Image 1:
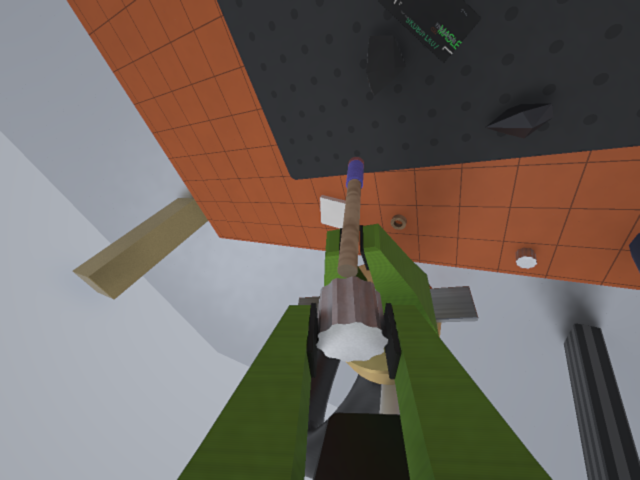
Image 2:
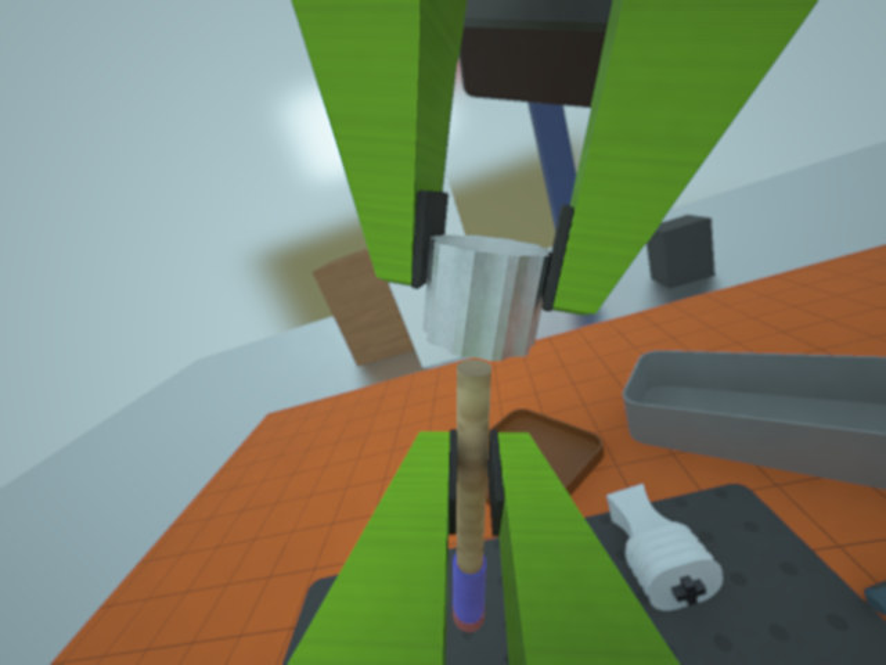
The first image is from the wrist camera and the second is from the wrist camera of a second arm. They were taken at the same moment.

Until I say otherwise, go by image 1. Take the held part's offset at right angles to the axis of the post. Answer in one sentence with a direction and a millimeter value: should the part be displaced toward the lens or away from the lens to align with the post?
It should be displaced 3.7 mm toward the lens.
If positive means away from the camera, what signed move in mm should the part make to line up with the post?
-3.7 mm
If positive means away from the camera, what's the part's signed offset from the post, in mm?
+3.7 mm
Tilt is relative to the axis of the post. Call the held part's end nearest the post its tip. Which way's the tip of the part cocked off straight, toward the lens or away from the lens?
Away
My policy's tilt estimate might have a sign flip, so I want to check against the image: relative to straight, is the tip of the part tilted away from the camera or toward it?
The tip is tilted away from the camera.
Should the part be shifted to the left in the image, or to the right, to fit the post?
It should be shifted to the left.
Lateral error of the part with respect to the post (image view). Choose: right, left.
Right
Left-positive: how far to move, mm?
1.5 mm
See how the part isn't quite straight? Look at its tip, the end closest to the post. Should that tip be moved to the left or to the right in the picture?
Right
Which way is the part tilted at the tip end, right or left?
Left
